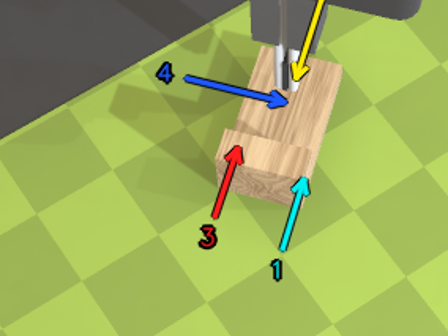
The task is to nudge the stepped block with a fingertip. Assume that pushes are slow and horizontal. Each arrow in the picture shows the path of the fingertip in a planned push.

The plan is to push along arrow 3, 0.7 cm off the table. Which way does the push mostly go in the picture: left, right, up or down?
up

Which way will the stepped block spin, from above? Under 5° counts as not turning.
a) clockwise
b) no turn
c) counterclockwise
a
